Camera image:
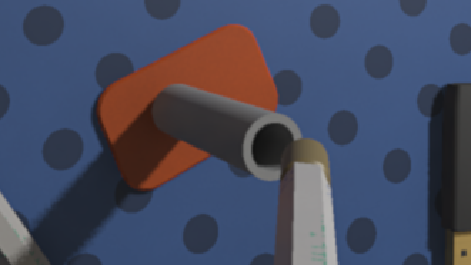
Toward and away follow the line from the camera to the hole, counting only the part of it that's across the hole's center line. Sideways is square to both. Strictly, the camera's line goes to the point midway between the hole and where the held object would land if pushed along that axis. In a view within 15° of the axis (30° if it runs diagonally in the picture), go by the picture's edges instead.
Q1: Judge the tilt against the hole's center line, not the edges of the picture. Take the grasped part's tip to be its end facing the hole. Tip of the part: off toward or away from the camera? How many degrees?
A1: Away, 21°
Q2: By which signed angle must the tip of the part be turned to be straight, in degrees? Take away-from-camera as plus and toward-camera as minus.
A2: -21°
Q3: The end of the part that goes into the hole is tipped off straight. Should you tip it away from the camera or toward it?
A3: toward
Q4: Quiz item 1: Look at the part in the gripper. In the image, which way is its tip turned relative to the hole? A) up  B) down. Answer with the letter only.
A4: A
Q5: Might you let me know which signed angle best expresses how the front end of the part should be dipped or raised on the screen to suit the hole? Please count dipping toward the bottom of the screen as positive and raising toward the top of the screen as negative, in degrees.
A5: +17°
